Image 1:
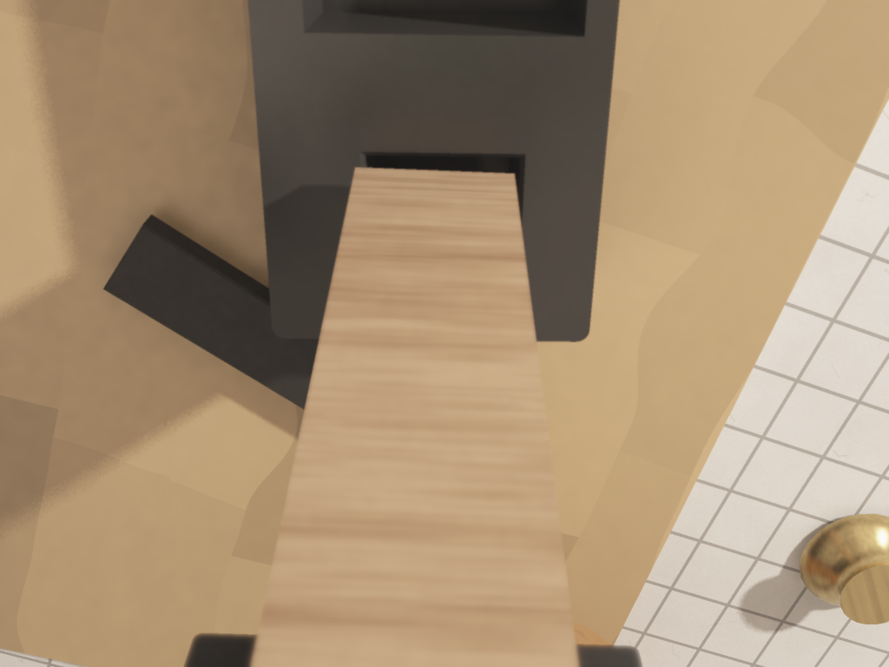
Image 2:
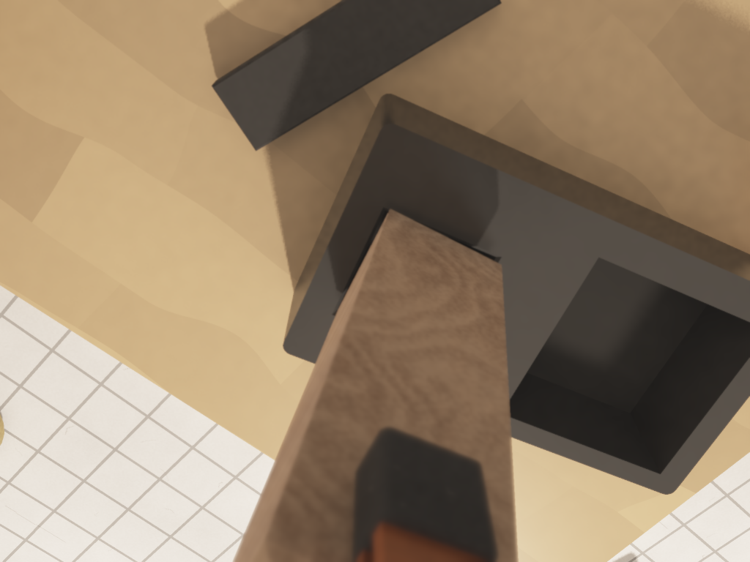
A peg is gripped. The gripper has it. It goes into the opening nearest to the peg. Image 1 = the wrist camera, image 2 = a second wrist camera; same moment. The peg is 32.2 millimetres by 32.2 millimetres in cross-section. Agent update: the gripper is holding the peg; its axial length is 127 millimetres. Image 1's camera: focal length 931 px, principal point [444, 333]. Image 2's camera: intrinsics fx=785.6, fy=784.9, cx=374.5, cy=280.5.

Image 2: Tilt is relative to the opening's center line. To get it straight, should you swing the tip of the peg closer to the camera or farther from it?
closer

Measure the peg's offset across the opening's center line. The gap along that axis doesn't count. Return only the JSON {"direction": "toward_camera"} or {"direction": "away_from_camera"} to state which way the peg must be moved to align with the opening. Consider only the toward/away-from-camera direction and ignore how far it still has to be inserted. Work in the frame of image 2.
{"direction": "away_from_camera"}

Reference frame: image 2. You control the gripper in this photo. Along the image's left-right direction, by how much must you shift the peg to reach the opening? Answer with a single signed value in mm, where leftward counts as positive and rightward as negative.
+0.8 mm

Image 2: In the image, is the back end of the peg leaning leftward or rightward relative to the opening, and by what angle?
Leftward, 7°

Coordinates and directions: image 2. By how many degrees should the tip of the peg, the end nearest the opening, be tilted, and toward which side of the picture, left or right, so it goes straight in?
7° to the left

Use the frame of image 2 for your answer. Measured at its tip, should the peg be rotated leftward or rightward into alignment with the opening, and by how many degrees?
Leftward, 7°
